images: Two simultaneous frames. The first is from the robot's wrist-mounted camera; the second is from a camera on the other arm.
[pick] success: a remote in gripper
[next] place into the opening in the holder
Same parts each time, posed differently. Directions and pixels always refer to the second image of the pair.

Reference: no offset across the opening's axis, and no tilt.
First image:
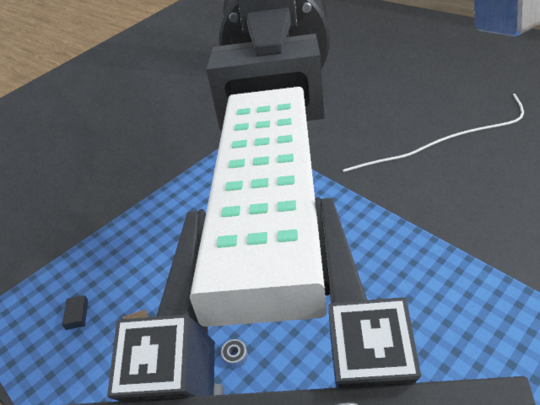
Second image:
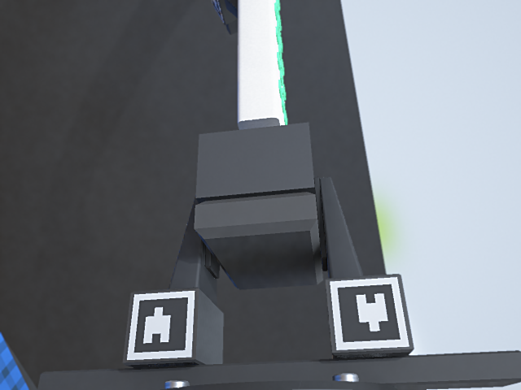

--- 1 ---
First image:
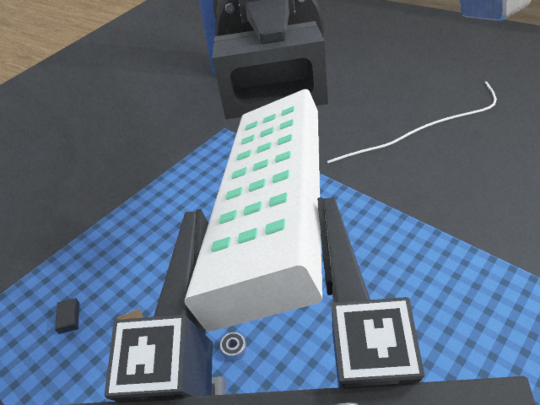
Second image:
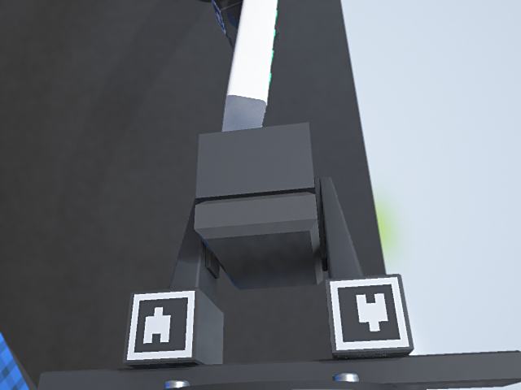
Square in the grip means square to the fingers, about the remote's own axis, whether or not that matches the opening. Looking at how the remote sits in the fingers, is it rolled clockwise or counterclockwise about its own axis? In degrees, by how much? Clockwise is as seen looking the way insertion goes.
17.4° counterclockwise
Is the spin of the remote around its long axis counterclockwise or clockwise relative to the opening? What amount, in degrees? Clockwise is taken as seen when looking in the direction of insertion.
17.4° counterclockwise
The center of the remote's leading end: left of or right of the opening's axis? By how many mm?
7.6 mm left

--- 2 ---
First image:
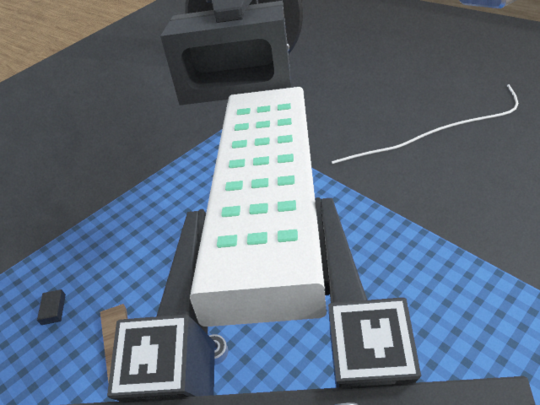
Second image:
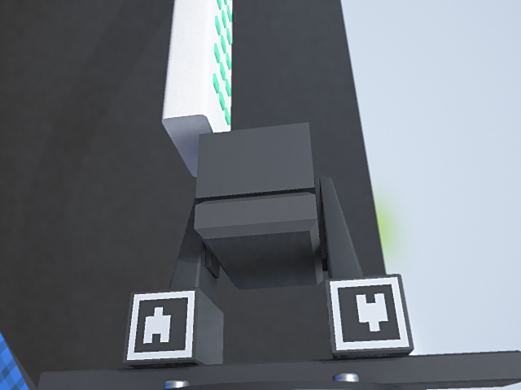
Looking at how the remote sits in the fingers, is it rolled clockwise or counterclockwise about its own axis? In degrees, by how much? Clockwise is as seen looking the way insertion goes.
0.0°
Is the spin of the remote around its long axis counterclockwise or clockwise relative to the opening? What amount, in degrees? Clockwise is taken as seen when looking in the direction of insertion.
0.0°
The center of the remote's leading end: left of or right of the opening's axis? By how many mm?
19.9 mm left

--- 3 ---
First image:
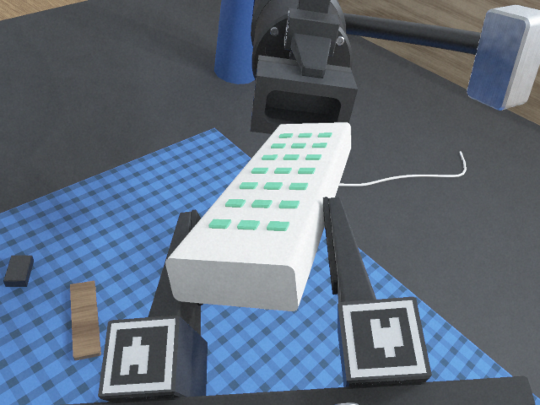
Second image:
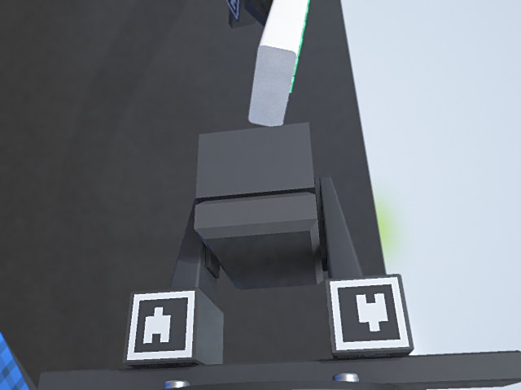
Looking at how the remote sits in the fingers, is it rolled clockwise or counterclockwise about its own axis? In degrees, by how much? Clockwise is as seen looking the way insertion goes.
1.3° clockwise
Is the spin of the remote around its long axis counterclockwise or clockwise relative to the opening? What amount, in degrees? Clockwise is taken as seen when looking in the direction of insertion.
15.2° counterclockwise
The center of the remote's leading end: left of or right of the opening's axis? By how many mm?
2.6 mm right
